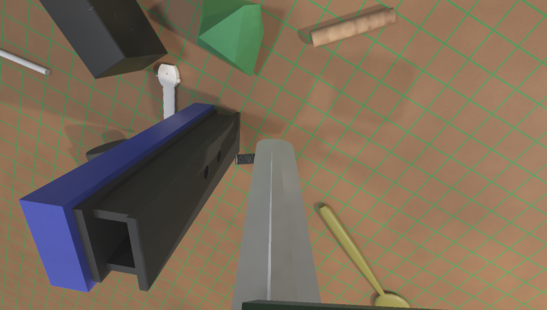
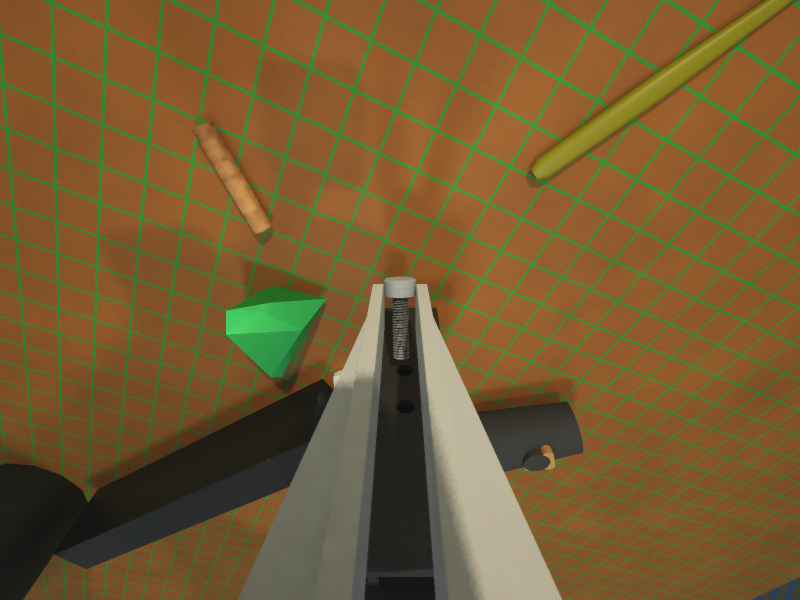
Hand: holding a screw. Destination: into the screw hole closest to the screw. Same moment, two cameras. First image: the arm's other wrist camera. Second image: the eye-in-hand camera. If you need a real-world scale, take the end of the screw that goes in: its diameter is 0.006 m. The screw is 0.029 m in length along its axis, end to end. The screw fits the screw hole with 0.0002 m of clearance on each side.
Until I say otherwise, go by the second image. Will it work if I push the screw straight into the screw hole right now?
Not yet. Tilt the screw's back end 21 degrees toward the camera, pivoting on its tip. Shift the screw 1.4 mm right and 4.1 mm away from the camera. Then guide it straight in.
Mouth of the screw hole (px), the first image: [219, 156]
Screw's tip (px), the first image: [235, 159]
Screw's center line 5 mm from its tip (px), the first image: [245, 159]
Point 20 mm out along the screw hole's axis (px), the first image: [256, 161]
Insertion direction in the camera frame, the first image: [-0.99, -0.13, 0.09]
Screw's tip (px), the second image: [401, 357]
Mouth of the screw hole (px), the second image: [404, 369]
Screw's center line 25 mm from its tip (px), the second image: [400, 289]
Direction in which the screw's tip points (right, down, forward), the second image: [0.02, 0.98, 0.19]
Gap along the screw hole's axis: 9.8 mm
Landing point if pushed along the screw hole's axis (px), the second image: [401, 376]
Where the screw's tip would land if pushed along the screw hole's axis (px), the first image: [216, 157]

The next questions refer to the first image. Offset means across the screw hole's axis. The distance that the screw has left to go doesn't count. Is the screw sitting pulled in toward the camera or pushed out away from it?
Pulled in toward the camera, 4.3 mm.
